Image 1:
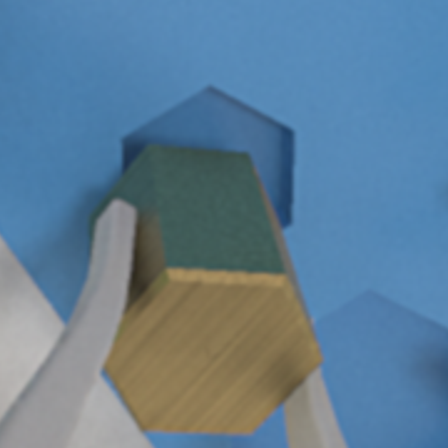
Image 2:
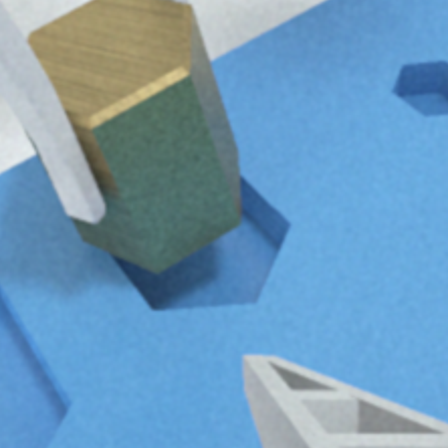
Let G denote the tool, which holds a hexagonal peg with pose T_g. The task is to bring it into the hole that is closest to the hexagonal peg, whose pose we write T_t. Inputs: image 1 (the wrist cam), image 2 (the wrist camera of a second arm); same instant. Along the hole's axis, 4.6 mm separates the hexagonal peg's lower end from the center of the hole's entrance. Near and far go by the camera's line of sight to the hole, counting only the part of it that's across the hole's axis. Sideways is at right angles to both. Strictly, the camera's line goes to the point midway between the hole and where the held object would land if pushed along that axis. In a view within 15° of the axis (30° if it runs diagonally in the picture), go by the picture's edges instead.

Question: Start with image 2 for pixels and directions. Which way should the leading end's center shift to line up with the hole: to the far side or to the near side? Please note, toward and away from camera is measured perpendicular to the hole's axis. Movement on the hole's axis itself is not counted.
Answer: Near side
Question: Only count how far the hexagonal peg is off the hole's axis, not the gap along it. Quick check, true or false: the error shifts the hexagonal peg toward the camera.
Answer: False
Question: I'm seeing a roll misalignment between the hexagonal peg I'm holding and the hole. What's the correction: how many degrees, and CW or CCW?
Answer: 23° CW
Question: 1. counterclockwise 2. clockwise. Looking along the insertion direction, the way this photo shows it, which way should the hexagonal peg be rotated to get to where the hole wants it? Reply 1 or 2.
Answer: 2
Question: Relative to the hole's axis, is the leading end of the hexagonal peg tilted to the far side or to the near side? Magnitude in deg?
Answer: 3° to the near side
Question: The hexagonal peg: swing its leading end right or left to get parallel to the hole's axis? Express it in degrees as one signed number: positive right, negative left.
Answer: -11
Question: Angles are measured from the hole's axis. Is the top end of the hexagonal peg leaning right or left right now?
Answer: Left
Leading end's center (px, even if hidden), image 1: (186, 219)
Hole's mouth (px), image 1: (209, 182)
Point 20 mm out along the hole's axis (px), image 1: (229, 220)
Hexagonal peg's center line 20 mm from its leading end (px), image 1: (197, 280)
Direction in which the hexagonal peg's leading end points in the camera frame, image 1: [-0.14, -0.49, 0.86]
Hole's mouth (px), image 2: (194, 232)
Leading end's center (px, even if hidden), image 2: (163, 200)
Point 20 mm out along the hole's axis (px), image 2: (188, 168)
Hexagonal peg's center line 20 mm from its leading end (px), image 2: (135, 132)
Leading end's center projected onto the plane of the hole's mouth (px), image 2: (165, 214)
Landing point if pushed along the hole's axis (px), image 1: (182, 210)
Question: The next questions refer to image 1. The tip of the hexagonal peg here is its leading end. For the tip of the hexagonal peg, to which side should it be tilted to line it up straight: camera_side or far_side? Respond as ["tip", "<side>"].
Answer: ["tip", "far_side"]
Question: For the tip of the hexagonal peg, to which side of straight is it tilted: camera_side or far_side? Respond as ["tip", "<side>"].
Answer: ["tip", "camera_side"]
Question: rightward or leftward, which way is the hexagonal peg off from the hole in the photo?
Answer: leftward
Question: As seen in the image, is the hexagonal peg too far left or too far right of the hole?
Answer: Too far left
